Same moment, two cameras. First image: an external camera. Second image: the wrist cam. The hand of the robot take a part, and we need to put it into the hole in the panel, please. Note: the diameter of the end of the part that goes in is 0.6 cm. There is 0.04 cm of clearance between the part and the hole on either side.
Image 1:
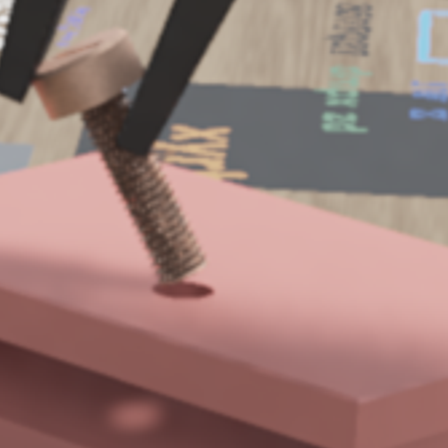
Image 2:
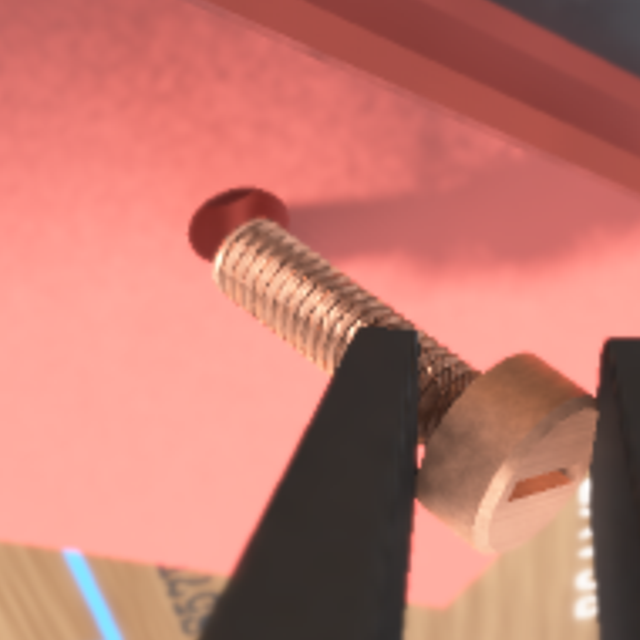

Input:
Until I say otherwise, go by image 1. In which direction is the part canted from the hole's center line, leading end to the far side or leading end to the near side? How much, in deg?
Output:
Near side, 4.2°

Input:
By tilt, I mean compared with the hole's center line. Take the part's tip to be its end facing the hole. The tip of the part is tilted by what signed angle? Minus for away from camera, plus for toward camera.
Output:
+4.2°

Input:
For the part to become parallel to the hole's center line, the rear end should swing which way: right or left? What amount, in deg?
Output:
Right, 28.1°

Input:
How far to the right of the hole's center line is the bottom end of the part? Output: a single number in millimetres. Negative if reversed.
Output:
0

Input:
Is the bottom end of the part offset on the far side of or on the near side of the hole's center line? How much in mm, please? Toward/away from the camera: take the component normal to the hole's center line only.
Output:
Far side, 1 mm

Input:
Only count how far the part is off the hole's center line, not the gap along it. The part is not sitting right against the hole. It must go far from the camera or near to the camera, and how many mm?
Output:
Near to the camera, by 1 mm.

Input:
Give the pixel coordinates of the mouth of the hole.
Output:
[182, 290]

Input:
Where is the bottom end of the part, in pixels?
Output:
[185, 274]

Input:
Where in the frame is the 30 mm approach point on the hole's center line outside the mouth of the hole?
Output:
[194, 13]

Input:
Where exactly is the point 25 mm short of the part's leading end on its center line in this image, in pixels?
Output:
[82, 64]

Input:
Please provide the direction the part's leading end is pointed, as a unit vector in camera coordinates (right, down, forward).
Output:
[0.44, 0.85, 0.29]

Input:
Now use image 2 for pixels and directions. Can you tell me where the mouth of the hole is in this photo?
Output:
[238, 227]

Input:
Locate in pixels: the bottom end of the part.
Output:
[244, 254]

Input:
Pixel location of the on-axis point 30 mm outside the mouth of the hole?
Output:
[364, 594]

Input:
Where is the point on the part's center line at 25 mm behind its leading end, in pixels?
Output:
[526, 466]

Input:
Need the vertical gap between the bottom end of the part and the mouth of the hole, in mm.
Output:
1 mm

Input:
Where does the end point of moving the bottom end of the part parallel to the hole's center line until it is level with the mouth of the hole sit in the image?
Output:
[239, 240]

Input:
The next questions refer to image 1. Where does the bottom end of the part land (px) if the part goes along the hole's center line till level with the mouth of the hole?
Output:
[184, 287]

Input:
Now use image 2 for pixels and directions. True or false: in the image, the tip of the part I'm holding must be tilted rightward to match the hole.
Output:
True
